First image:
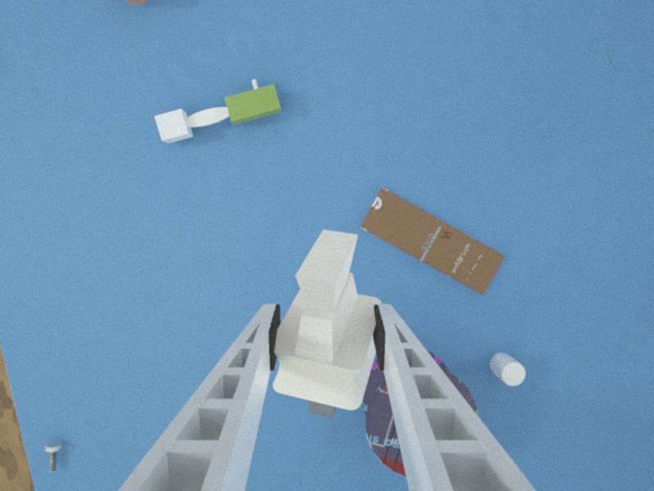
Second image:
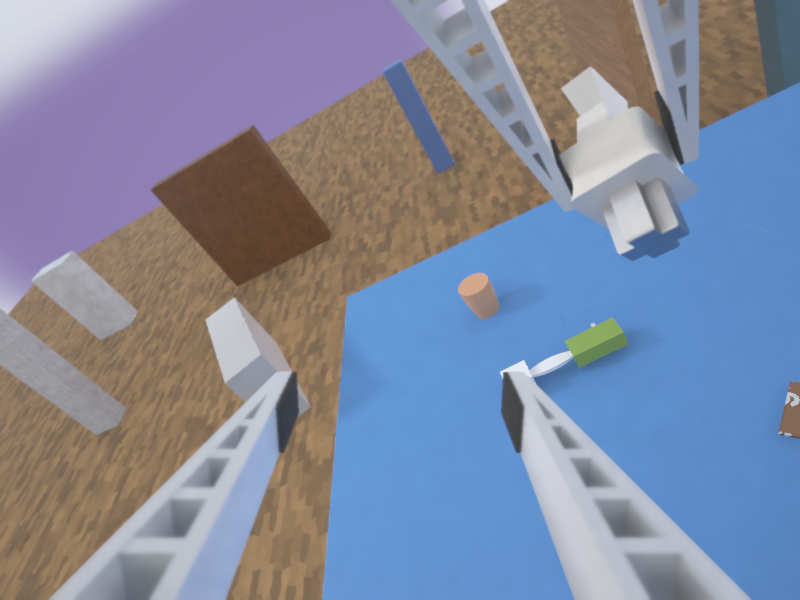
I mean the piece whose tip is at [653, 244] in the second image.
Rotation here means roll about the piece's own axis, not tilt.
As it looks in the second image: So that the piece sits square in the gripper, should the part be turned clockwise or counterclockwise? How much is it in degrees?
clockwise, 16.5 degrees
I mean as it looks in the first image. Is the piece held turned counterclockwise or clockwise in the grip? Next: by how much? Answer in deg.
clockwise, 16.5 degrees
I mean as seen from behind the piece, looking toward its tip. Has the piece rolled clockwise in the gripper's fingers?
yes
